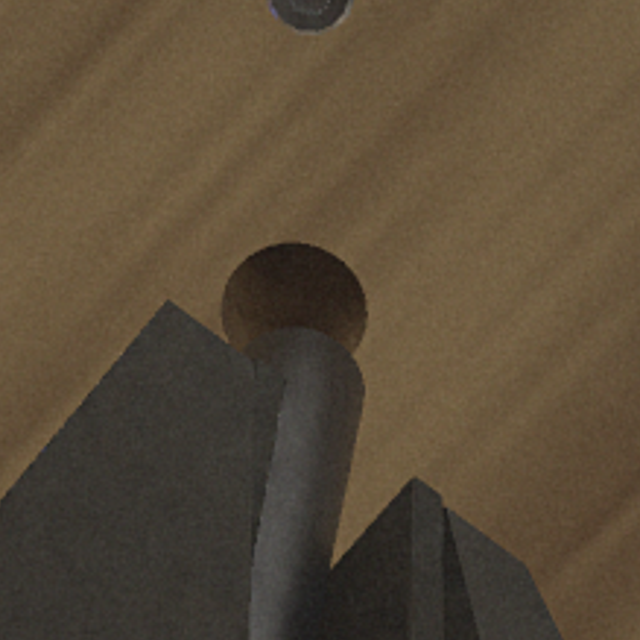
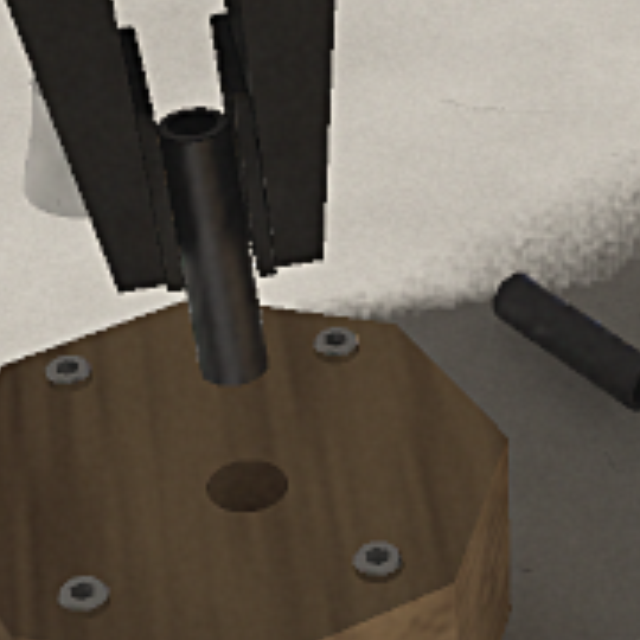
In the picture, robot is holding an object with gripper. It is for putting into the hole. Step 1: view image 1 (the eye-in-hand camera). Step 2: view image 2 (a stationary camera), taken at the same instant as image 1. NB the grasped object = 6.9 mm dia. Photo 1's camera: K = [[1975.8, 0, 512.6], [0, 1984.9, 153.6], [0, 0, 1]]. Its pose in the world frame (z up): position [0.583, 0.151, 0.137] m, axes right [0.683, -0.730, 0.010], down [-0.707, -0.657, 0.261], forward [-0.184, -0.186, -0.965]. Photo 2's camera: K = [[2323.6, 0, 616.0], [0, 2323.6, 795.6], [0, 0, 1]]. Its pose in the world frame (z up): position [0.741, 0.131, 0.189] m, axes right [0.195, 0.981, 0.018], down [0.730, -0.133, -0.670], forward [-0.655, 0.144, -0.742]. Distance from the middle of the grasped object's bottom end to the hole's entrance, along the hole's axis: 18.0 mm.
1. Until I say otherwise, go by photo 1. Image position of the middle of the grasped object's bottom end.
(296, 389)

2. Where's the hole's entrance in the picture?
(294, 312)

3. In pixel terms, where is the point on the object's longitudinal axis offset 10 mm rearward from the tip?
(268, 492)

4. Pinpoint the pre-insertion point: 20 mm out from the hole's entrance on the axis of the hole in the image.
(255, 450)

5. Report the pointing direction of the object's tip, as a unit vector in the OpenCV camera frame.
[0.03, -0.35, 0.94]

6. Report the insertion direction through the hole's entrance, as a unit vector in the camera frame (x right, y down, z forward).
[-0.01, -0.26, 0.97]

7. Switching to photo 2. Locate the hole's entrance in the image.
(247, 485)

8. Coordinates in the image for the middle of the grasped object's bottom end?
(234, 367)

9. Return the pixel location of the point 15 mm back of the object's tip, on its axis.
(211, 233)

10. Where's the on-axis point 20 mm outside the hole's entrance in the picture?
(227, 332)

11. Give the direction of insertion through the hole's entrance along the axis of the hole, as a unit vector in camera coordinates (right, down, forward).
[-0.02, 0.67, 0.74]

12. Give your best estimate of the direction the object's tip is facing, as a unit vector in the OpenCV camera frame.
[0.04, 0.73, 0.68]

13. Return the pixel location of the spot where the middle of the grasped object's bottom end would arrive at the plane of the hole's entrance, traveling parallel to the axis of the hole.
(252, 504)

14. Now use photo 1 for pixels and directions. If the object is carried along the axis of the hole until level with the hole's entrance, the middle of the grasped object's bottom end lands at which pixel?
(325, 274)

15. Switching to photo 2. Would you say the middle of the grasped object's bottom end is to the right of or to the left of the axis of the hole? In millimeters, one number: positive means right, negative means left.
0.3

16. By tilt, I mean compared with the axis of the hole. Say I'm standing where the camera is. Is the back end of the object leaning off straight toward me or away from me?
Away

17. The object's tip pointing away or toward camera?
toward

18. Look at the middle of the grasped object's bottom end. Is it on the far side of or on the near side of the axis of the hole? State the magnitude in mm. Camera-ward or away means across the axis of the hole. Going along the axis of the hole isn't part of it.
3.0 mm to the near side

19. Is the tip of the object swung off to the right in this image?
Yes.

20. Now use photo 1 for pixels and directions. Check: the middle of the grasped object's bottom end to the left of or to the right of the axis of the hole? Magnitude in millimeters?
1.2 mm right

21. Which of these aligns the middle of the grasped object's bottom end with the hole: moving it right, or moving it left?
left
